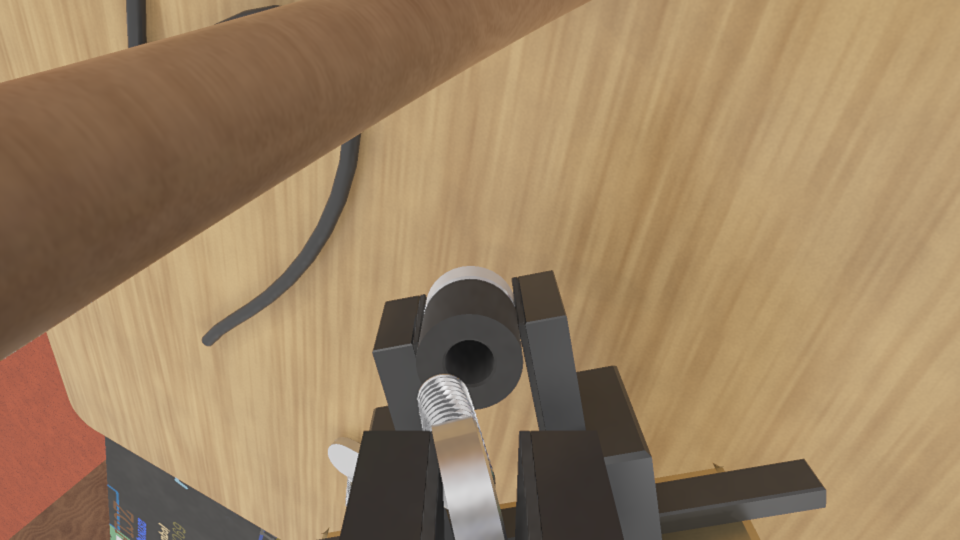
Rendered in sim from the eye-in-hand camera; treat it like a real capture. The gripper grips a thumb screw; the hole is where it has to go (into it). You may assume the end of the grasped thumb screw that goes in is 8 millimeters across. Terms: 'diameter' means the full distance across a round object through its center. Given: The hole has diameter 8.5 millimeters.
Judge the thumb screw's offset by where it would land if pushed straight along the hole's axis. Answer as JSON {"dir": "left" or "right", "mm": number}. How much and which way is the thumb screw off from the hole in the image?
{"dir": "left", "mm": 4}
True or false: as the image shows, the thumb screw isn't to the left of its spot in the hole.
False
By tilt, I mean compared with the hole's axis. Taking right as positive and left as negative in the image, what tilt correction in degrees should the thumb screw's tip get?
10°
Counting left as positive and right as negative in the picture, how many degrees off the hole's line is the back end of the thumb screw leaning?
-10°
